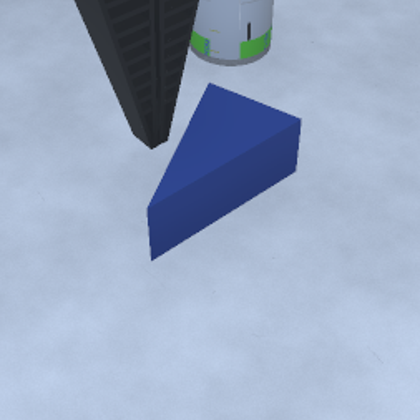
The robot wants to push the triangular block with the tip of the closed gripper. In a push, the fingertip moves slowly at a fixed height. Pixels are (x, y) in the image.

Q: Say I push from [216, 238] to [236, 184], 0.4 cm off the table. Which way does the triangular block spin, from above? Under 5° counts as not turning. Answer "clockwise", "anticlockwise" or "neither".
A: neither
